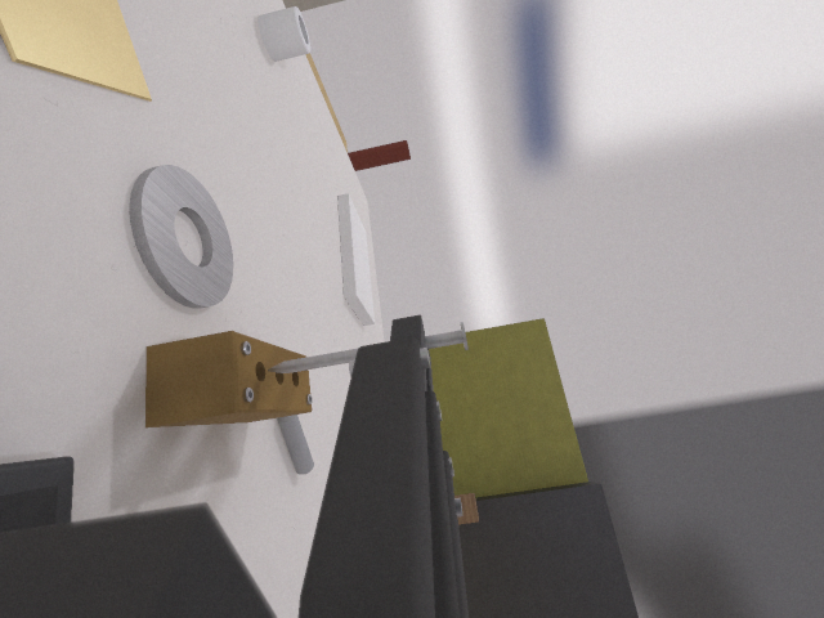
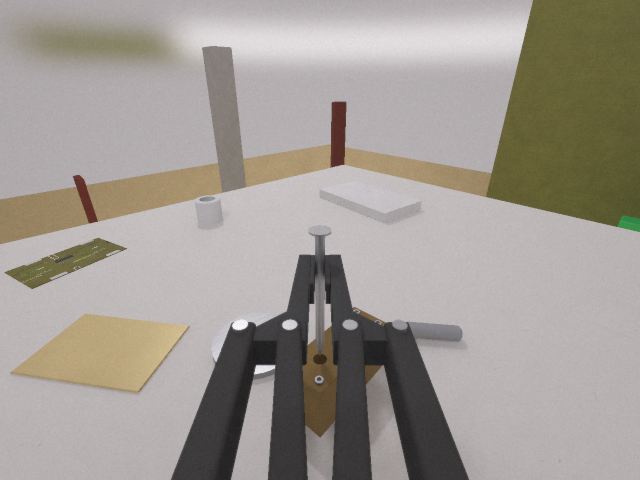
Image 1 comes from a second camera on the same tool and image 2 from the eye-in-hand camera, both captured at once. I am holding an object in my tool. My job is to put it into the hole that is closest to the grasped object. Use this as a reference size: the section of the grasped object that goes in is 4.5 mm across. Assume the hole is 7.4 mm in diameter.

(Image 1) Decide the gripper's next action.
It's lined up and straight, so push it straight in.
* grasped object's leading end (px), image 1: [267, 370]
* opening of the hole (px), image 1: [260, 371]
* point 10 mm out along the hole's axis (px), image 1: [287, 367]
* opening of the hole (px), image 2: [319, 359]
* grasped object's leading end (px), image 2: [319, 355]
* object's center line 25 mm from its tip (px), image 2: [319, 317]
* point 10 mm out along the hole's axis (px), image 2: [319, 344]
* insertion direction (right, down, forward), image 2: [0.00, 0.90, 0.44]
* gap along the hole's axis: 2.7 mm
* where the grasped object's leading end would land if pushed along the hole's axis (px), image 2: [319, 359]
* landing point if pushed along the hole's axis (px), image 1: [260, 371]
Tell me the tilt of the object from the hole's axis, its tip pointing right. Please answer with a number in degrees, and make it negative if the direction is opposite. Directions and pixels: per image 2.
0
